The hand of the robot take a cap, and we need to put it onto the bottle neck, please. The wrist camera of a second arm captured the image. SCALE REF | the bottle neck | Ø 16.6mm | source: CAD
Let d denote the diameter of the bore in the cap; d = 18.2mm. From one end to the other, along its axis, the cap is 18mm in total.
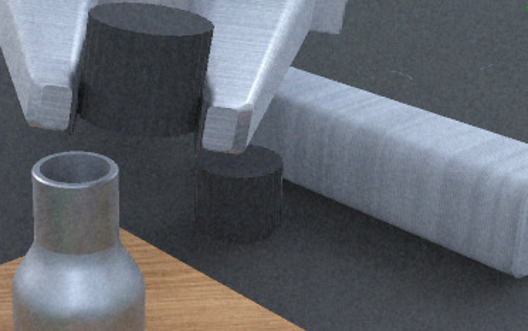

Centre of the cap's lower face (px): [136, 116]
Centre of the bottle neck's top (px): [74, 168]
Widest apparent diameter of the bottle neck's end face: 87 px
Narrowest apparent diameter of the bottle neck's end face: 36 px
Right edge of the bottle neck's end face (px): [118, 167]
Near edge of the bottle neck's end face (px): [74, 186]
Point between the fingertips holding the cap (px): [136, 117]
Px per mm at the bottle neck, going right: 5.2
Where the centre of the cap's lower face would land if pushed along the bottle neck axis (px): [136, 181]

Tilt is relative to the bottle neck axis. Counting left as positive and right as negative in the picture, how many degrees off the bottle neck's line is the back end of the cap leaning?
-8°

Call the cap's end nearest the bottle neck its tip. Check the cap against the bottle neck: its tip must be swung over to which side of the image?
Right

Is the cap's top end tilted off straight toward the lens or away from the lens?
Away from the lens, 3 degrees.

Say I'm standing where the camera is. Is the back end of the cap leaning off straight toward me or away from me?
Away

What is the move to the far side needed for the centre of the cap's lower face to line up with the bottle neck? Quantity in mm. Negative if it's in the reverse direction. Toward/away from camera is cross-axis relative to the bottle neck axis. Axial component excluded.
6.5

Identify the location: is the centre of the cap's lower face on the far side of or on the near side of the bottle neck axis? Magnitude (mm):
Near side, 6.5 mm
